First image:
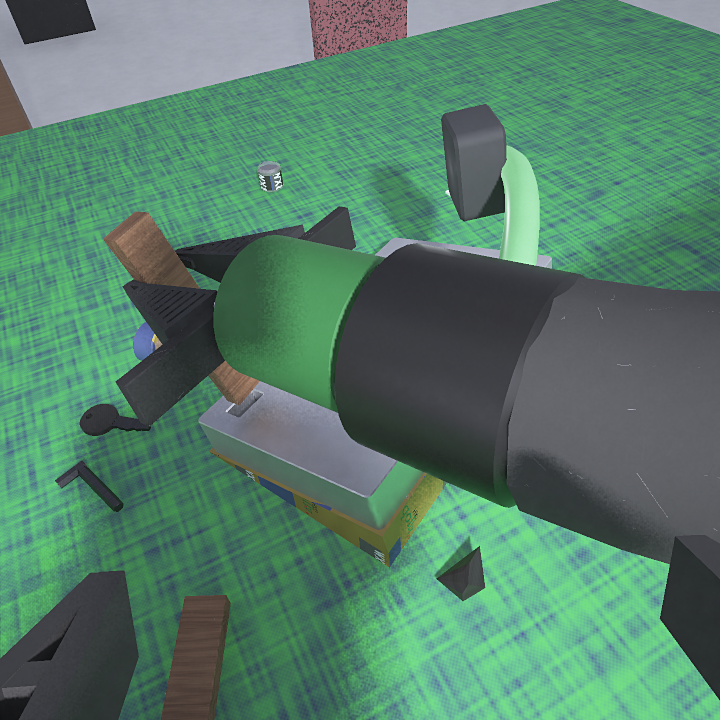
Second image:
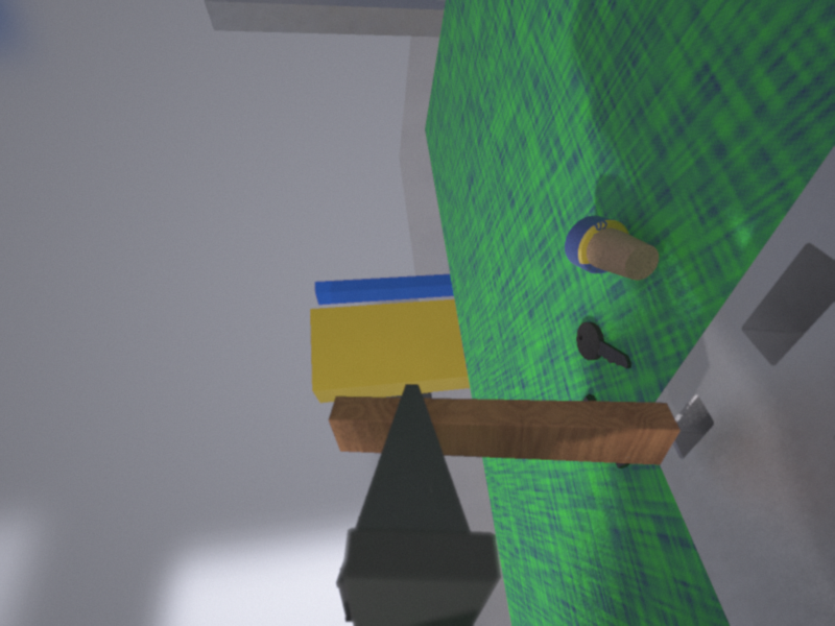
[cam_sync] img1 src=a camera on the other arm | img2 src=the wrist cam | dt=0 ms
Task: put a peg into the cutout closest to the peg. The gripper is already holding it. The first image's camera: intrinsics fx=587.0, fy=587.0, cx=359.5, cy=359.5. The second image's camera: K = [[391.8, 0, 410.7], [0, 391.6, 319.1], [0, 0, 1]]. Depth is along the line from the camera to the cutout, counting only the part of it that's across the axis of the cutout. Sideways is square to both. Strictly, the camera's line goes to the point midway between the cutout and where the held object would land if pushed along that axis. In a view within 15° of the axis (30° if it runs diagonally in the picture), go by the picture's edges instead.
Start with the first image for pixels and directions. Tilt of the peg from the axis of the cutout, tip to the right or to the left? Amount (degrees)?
right, 7°
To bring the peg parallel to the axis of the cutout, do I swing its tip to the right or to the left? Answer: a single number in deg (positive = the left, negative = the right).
7
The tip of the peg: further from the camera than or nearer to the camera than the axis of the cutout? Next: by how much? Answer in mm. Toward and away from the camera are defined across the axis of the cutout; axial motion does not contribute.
nearer, 3.4 mm
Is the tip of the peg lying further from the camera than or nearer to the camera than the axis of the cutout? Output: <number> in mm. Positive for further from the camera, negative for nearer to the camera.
-3.4
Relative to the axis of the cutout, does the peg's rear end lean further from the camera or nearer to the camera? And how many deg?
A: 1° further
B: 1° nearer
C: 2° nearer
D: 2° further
C
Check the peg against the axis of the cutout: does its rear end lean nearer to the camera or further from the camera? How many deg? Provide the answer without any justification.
nearer, 2°
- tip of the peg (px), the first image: (244,389)
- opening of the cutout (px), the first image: (244,402)
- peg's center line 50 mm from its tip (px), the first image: (197,324)
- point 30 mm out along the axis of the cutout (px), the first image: (224,362)
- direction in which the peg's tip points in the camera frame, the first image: [0.33, 0.67, 0.66]
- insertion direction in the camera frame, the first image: [0.24, 0.76, 0.61]
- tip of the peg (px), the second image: (663,434)
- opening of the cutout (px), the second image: (688,427)
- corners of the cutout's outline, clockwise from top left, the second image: (696,394), (712,422), (681,458), (667,430)
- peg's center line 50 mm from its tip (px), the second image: (504,429)
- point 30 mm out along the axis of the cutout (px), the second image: (596,419)
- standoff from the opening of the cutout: 10.4 mm
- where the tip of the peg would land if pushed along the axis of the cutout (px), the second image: (696,437)
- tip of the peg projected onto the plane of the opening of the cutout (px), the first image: (251,403)
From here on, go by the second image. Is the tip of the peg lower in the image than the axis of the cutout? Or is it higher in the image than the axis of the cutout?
lower
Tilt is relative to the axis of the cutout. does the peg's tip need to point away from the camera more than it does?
yes
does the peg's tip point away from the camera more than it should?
no
